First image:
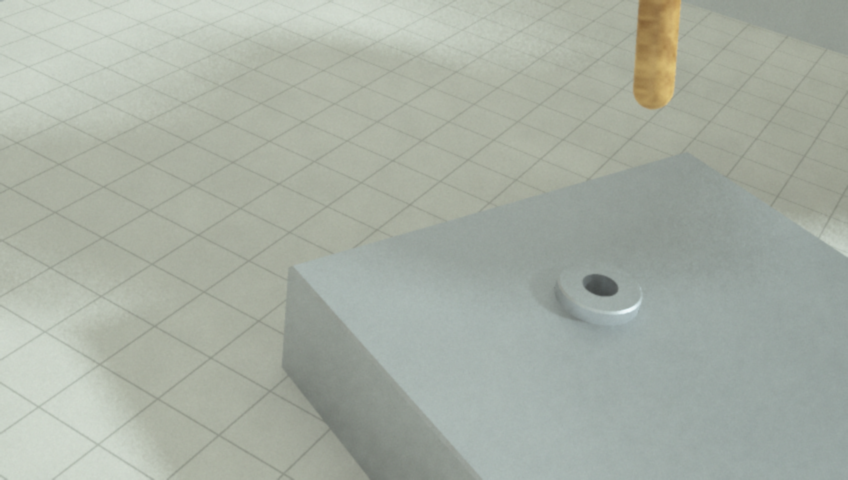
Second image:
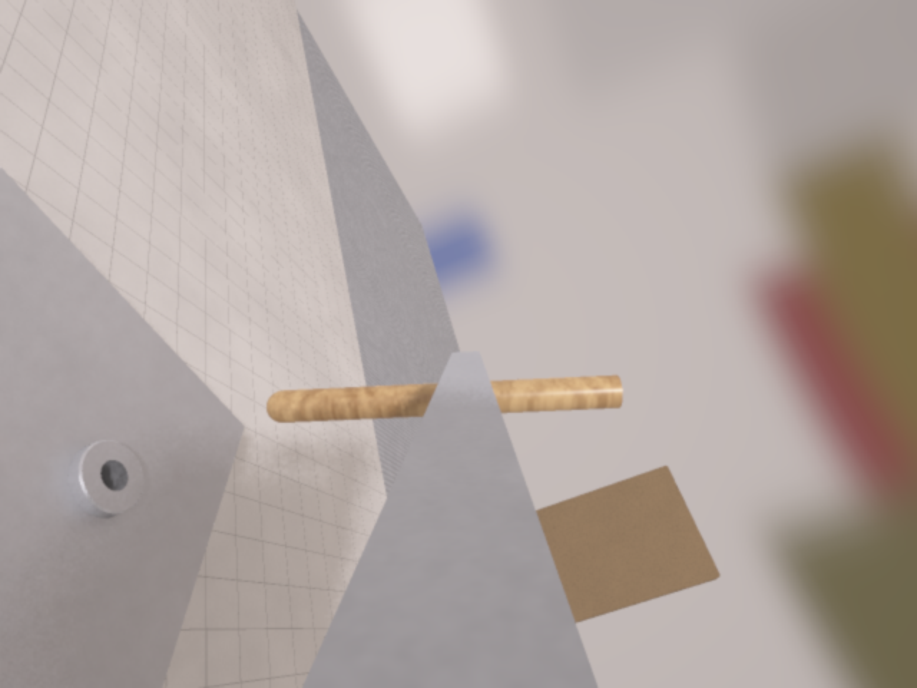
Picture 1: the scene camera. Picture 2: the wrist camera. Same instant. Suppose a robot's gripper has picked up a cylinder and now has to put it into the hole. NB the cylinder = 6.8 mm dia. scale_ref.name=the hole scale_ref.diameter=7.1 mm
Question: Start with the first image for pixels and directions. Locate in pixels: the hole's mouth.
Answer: [600, 285]
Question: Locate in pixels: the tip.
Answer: [651, 108]
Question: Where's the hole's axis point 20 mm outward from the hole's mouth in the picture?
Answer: [625, 198]
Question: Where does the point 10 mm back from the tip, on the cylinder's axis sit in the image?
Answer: [656, 49]
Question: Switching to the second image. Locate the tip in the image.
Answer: [267, 407]
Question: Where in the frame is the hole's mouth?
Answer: [114, 475]
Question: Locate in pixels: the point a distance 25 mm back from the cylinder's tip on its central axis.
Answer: [386, 401]
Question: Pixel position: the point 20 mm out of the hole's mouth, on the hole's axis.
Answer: [191, 444]
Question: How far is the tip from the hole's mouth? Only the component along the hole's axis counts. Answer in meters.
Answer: 0.0391 m
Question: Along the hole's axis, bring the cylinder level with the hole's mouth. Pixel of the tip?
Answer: [113, 469]
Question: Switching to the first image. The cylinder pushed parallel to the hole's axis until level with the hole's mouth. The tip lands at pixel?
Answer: [600, 289]
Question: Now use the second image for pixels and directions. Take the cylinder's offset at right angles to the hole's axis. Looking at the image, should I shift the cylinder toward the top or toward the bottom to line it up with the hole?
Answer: Shift it toward the bottom of the image.
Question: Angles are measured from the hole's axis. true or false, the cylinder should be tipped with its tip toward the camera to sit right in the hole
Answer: false
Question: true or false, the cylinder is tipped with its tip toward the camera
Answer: true
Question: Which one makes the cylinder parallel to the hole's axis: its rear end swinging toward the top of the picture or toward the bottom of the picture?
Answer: Up
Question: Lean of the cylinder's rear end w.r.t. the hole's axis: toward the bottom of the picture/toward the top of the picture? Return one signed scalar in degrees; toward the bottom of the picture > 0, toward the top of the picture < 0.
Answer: 19
